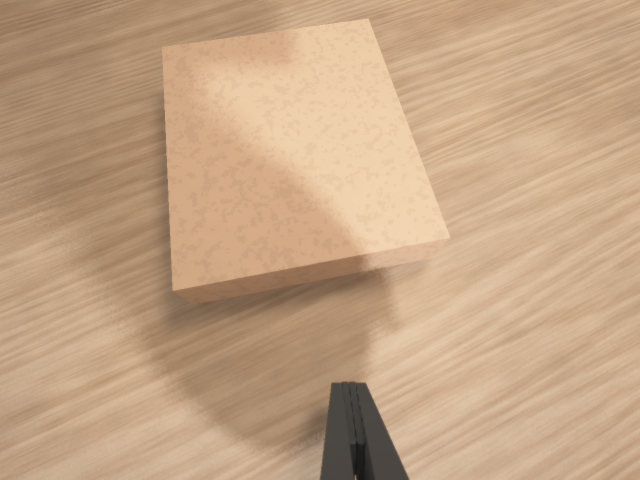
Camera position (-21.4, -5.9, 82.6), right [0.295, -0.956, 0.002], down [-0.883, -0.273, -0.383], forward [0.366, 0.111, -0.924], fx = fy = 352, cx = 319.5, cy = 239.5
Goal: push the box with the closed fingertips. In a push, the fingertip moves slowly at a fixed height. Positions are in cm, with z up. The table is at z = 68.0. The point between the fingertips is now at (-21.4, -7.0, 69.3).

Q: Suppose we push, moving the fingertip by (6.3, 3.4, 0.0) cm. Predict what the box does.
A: It slides along with almost no turn.
